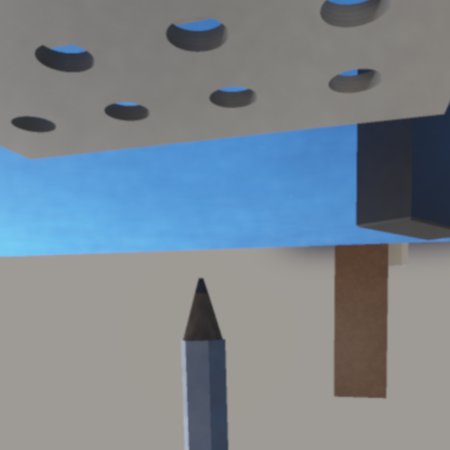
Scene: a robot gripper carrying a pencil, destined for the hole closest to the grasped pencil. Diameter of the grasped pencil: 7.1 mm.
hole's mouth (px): (197, 35)
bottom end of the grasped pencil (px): (201, 278)
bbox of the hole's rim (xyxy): [165, 16, 228, 51]
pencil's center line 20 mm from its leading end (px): (204, 408)
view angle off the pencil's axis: 87°
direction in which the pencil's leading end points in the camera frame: [-0.03, -1.00, -0.06]
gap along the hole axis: 33 mm
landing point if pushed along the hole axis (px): (199, 54)
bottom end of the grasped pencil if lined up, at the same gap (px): (199, 275)
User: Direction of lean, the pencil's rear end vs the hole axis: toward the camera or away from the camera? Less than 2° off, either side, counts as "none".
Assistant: none
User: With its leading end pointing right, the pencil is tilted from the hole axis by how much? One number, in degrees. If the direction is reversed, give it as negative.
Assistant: -1
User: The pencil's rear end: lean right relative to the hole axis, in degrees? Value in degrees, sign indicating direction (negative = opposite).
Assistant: 1
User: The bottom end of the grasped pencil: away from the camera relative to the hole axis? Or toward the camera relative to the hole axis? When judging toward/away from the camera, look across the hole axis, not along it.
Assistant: away
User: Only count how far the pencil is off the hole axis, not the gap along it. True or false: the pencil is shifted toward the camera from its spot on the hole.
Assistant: False
